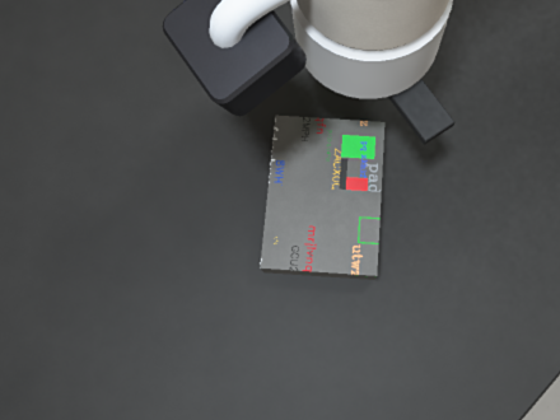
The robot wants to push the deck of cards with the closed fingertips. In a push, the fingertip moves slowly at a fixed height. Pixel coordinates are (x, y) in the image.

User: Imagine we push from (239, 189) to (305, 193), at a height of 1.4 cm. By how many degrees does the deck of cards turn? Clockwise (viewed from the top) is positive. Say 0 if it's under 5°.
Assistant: 0
